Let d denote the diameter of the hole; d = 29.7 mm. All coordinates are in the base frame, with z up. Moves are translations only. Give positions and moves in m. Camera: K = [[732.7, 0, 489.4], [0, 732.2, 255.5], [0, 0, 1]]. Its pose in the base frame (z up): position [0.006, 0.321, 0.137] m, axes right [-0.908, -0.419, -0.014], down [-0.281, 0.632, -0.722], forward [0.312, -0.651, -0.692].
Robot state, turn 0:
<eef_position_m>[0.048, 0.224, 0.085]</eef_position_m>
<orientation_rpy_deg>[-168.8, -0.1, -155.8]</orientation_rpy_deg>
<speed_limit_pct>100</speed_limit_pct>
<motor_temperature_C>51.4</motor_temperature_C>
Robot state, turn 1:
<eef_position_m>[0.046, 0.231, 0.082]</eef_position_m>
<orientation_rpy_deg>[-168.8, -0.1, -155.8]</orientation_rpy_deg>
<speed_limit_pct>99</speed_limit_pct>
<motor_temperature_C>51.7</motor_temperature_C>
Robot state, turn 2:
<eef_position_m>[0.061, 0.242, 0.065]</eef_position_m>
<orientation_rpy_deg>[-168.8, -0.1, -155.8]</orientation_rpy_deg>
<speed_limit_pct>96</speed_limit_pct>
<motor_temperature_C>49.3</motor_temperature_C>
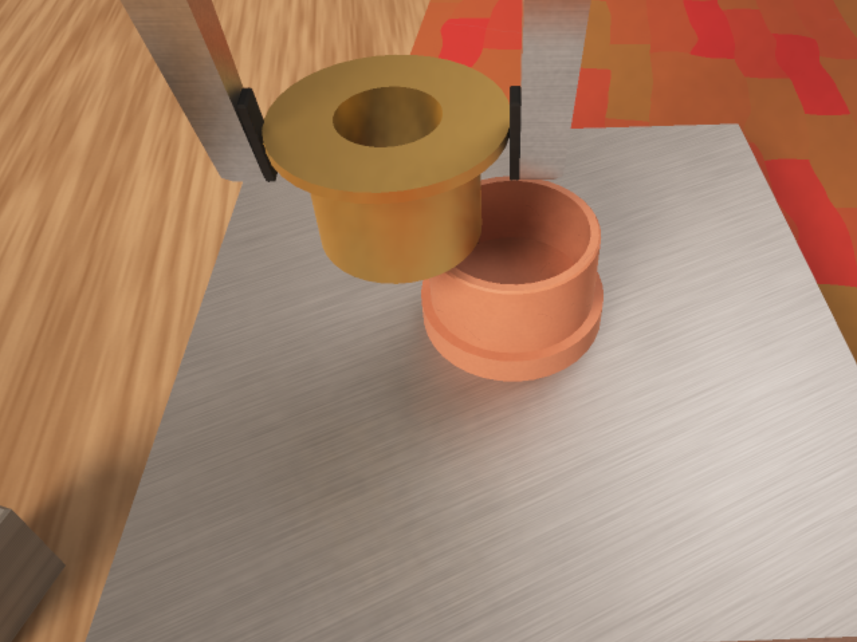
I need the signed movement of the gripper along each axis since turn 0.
[0.013, 0.018, -0.020]
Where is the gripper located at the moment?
[0.061, 0.242, 0.065]
